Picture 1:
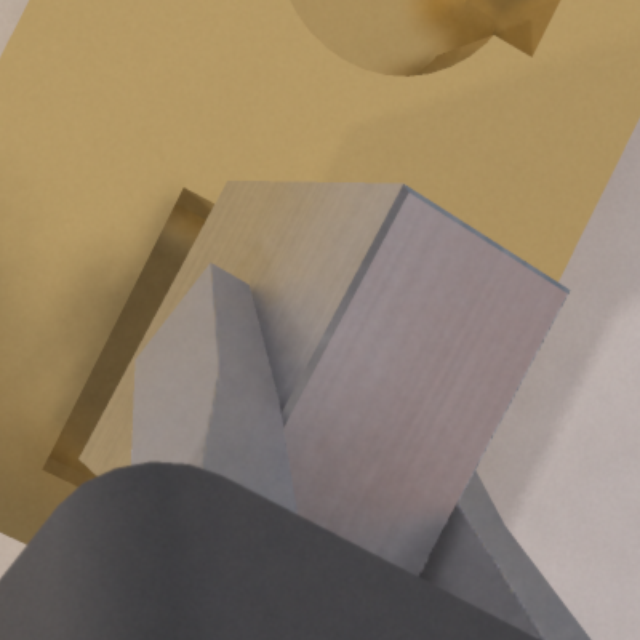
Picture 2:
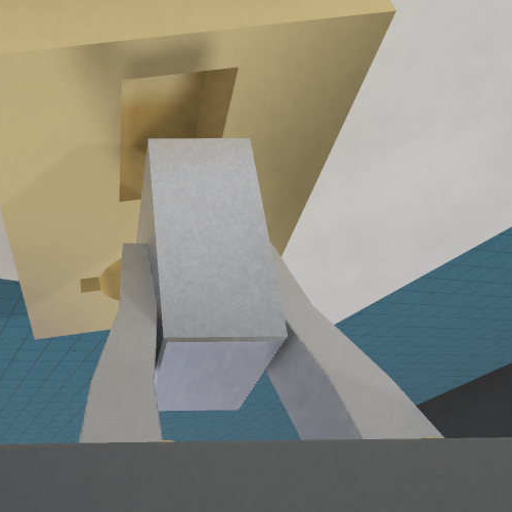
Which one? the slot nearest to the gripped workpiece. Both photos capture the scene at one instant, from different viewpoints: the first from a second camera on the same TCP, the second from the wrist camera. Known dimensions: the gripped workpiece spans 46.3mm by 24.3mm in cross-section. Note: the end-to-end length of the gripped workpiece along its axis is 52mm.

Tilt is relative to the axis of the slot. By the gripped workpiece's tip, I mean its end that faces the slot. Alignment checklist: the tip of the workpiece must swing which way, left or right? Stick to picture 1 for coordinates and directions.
right

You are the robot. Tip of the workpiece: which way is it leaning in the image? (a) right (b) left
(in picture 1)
b

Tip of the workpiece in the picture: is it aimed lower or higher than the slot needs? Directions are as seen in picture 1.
higher

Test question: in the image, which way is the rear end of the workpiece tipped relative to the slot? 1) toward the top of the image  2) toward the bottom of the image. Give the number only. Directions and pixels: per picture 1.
2

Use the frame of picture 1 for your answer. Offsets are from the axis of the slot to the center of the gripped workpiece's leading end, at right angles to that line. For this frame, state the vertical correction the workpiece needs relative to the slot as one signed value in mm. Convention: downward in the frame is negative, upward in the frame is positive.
-3.3 mm

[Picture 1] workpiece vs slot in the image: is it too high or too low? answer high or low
high

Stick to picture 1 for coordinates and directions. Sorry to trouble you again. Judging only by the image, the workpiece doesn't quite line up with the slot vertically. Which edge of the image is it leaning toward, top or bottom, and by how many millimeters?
Top, 3.3 mm

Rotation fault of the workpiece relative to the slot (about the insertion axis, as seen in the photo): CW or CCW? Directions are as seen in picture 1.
CW

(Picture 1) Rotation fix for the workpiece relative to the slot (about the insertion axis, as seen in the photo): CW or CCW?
CCW

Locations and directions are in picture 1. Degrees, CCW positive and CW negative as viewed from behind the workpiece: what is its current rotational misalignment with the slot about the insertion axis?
-2°
